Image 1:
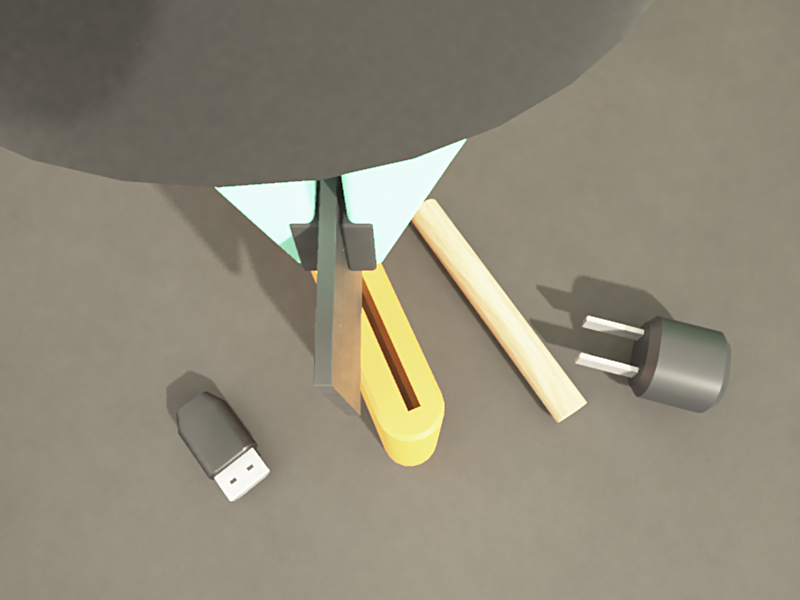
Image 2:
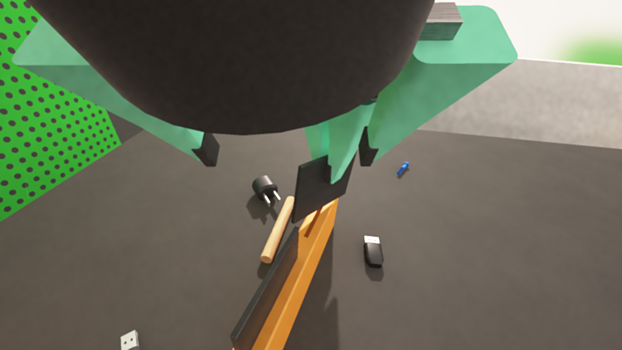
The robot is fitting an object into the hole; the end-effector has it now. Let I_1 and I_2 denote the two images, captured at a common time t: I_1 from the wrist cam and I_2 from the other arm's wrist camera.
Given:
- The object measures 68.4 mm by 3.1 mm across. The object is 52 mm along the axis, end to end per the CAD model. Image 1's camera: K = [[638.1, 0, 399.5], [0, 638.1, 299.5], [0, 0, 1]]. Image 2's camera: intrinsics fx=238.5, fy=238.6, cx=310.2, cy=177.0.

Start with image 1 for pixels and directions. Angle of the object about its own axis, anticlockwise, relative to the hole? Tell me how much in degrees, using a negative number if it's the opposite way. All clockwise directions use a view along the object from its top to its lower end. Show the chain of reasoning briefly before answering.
Across its lower end, its midline runs from (350, 281) to (362, 281)
Matched to the hole, that would run from (350, 283) to (361, 279)
So it's rolled about 23° clockwise
Final answer: -23

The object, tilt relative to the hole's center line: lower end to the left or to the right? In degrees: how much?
Right, 2°

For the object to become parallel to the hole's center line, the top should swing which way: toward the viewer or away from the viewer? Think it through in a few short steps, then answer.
If it were straight, the object would be seen about 23° from end-on
It's seen about 18° from end-on
Its top leans 23 - 18 = 5° toward the viewer, so its lower end points away from the viewer
Final answer: Away

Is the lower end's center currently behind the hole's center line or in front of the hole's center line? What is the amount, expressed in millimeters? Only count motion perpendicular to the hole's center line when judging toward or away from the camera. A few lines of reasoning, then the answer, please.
Image 1: lower end at (356, 281), hole at (362, 290)
Image 2: lower end at (320, 206), hole at (319, 209)
Let g be the gap along the axis, d the offset away from image 1's camera, and s the offset to the right in image 1
s ≈ -1.0 mm
In image 1 it looks 2.5 mm out along the axis: 0.38 g + 0.92 d + 0.01 s = 2.5
In image 2 it looks 2.4 mm out along the axis: 0.73 g - 0.61 d + 0.3 s = 2.4
Solving: g = 4.4 mm, d = 0.9 mm
Final answer: Behind, 0.9 mm

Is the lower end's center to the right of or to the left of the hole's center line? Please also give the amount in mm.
Left, 1.0 mm

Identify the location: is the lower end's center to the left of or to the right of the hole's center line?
Left

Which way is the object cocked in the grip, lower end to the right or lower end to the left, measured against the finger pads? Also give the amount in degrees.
Right, 1°
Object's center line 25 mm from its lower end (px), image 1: (345, 247)
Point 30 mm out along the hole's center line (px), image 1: (352, 238)
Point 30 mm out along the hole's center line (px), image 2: (323, 182)
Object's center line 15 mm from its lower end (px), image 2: (323, 193)
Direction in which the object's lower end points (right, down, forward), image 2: [-0.14, 0.83, 0.53]
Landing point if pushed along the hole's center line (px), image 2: (320, 210)
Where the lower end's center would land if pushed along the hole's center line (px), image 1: (357, 287)

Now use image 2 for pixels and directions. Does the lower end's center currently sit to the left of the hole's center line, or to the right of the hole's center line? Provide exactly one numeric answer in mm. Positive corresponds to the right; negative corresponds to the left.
0.5
